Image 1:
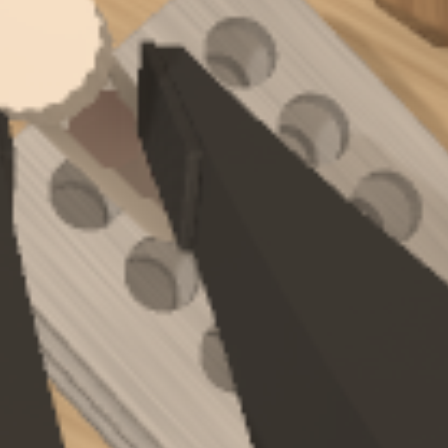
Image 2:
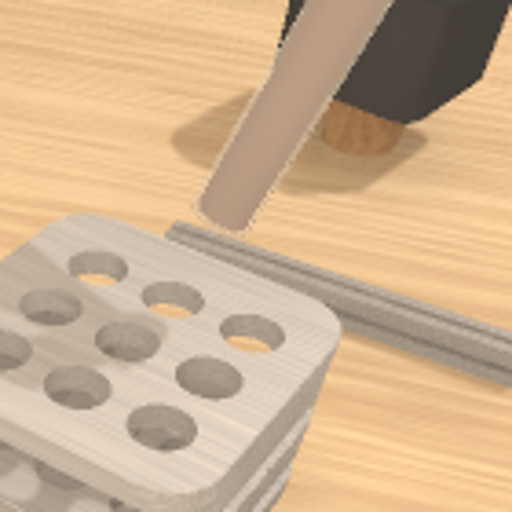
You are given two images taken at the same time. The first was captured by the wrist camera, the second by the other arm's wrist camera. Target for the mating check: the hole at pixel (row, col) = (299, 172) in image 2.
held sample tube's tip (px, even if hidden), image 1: x=171, y=203
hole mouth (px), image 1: x=163, y=272
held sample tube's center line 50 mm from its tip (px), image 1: x=107, y=128
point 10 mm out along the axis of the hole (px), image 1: x=174, y=262
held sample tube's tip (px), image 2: x=217, y=221
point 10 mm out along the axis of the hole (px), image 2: x=181, y=258
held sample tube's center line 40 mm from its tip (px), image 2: x=339, y=17
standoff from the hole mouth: 22.9 mm
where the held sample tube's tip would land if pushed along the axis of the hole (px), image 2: x=194, y=318
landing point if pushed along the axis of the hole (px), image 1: x=147, y=230
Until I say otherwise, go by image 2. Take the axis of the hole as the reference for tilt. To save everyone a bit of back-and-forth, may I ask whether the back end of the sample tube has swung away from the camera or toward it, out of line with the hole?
Away
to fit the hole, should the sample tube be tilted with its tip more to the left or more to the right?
right
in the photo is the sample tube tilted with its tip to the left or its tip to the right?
left
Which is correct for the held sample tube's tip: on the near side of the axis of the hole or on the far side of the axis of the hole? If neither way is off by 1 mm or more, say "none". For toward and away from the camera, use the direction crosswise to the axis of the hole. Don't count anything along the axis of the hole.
near side
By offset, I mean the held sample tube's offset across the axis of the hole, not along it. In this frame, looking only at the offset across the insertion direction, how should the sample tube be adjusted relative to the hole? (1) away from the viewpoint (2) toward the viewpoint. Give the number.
1
